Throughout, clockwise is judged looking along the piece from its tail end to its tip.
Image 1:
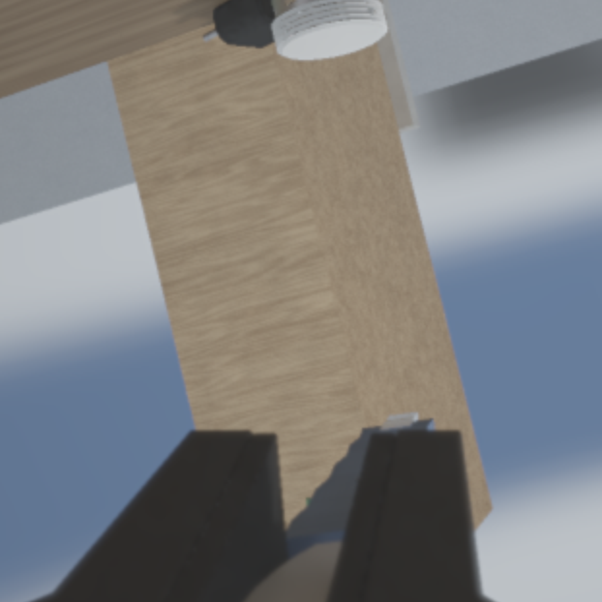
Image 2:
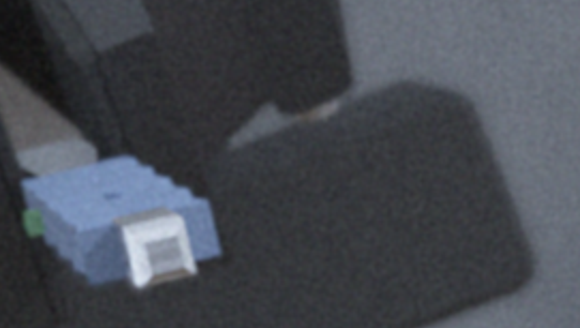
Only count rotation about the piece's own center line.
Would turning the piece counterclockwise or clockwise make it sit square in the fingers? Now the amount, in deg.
Clockwise, 8 deg
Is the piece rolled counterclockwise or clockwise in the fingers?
Counterclockwise
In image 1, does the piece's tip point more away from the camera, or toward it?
Away
